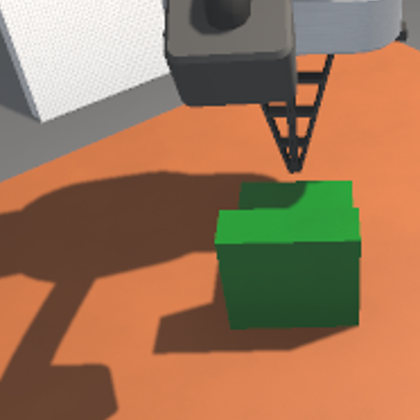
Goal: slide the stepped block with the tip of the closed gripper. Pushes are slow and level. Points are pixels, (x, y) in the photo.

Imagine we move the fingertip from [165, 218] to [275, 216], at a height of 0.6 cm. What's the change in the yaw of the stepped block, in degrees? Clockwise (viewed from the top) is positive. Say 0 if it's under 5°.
20
